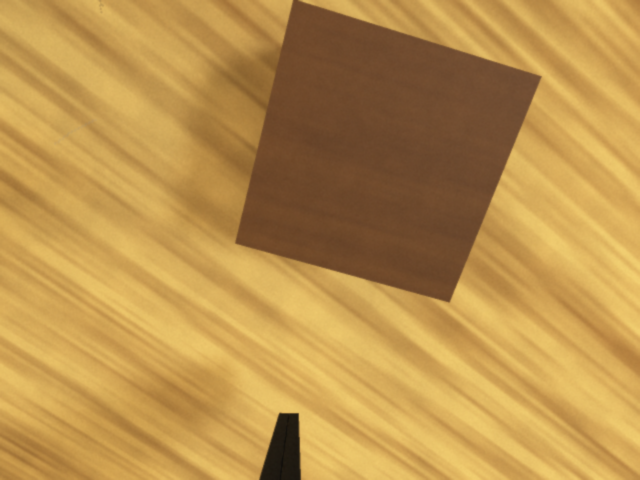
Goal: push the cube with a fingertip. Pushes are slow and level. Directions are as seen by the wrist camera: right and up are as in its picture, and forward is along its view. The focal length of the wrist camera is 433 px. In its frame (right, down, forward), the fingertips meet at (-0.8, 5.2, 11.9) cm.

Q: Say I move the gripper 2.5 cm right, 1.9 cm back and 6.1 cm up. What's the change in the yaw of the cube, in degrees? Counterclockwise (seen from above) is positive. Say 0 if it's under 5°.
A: 18

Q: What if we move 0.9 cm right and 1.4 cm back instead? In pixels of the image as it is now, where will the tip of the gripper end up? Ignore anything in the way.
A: (322, 454)

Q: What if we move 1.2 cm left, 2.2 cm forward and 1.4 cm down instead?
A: (257, 442)

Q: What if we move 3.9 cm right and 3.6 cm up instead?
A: (431, 299)

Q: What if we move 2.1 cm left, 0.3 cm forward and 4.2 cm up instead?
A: (216, 276)
